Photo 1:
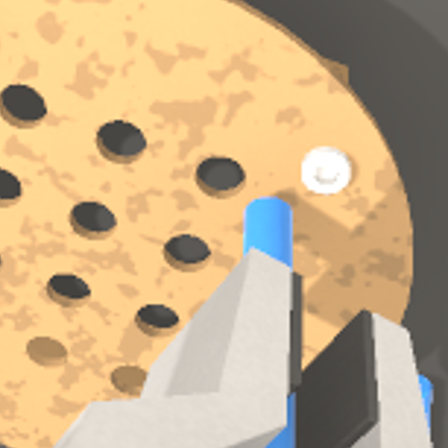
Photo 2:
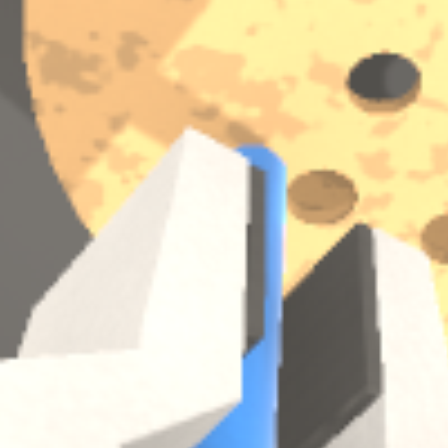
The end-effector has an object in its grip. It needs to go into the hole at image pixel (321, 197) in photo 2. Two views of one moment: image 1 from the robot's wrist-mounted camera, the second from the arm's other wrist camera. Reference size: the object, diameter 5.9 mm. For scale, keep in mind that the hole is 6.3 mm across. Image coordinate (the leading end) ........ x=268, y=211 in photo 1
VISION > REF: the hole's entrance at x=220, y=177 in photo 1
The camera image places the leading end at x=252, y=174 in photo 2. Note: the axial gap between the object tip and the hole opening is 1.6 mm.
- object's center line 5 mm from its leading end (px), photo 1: x=268, y=242
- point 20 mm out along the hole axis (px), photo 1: x=204, y=281
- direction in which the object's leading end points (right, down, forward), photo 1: [0.02, -0.64, 0.77]
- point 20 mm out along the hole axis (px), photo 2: x=328, y=360
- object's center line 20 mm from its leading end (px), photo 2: x=241, y=292
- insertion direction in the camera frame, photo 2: [0.04, -0.44, 0.90]
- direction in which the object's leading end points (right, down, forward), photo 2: [0.07, -0.24, 0.97]
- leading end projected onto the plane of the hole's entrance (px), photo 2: x=252, y=163
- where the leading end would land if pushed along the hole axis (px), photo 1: x=269, y=203
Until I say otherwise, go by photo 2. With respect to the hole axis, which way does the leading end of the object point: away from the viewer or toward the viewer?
away
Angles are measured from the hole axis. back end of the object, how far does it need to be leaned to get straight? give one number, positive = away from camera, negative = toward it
+13°
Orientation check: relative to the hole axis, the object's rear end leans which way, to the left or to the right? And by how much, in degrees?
1° left
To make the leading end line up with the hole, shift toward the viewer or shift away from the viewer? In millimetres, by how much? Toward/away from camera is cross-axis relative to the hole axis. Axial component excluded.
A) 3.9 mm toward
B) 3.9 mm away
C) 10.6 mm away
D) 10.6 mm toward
B
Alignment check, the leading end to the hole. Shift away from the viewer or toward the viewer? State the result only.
away
